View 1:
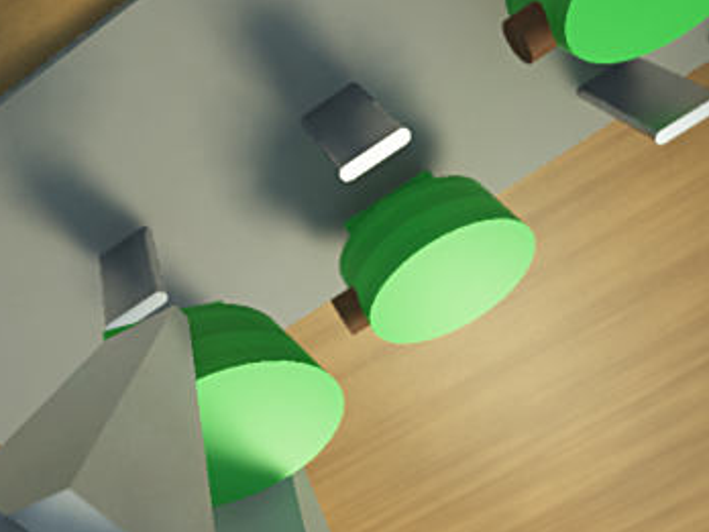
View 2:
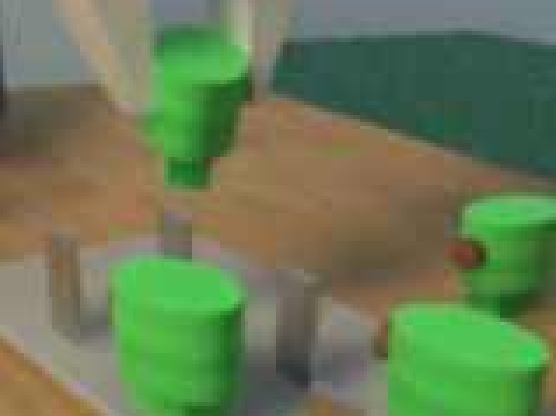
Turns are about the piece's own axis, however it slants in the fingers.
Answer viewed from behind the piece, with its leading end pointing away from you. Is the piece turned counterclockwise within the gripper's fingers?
No

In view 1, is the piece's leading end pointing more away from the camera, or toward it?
Away

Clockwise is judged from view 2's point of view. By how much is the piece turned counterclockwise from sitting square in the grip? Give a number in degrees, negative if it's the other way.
-30.4

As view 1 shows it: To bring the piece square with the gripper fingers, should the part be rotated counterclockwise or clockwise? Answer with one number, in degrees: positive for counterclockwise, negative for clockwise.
+30.4

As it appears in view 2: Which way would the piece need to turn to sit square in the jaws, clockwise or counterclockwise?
Counterclockwise
